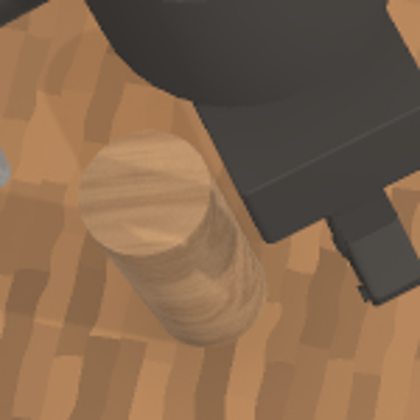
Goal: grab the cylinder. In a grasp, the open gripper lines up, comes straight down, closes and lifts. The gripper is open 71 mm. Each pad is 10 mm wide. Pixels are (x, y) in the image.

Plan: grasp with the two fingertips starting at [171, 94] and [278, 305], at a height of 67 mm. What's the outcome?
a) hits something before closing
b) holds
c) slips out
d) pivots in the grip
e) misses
c
